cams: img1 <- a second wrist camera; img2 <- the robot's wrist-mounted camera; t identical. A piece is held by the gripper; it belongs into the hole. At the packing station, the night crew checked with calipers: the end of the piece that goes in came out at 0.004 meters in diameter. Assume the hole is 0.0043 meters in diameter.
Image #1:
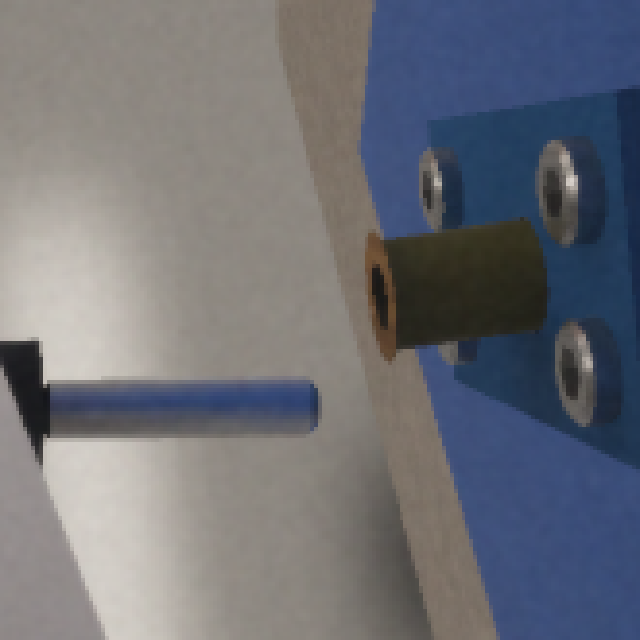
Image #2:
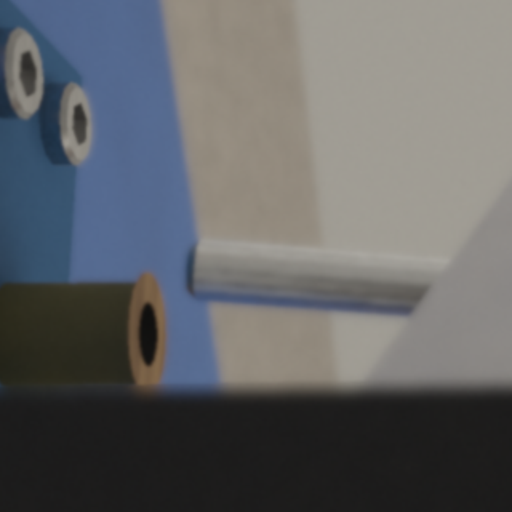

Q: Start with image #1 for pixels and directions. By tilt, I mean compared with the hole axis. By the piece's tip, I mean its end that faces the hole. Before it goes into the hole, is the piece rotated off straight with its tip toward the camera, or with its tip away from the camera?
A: It's rotated with its tip away from the camera.

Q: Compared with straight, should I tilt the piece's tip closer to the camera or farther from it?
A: Closer to the camera.

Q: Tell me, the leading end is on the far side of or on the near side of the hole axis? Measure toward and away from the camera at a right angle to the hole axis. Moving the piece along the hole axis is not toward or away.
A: Far side

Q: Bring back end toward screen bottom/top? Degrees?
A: Toward screen bottom, 7°
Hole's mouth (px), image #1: (381, 296)
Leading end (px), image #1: (315, 406)
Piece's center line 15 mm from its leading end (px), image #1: (85, 409)
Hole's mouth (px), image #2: (147, 334)
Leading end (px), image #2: (189, 268)
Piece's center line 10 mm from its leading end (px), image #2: (352, 281)
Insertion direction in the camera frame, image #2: [-1.00, 0.01, -0.02]
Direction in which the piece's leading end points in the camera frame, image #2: [-0.99, -0.08, -0.14]
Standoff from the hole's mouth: 4 mm
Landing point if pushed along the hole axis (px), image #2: (117, 269)
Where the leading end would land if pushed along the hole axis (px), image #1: (384, 397)

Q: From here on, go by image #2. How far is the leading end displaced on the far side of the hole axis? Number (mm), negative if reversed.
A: -6

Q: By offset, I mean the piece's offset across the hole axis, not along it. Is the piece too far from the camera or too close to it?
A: Too close to the camera, by 6 mm.
